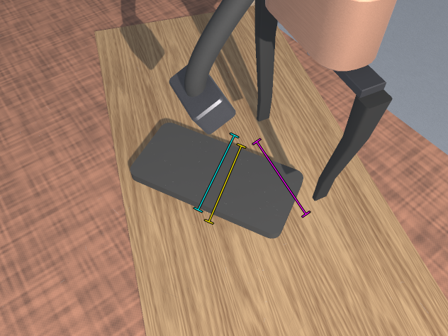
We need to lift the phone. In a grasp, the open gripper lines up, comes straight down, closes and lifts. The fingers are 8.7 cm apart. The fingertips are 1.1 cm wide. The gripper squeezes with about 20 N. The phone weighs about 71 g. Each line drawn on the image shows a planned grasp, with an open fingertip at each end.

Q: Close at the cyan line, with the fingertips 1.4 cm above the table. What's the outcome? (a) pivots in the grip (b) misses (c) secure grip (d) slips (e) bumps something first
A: b
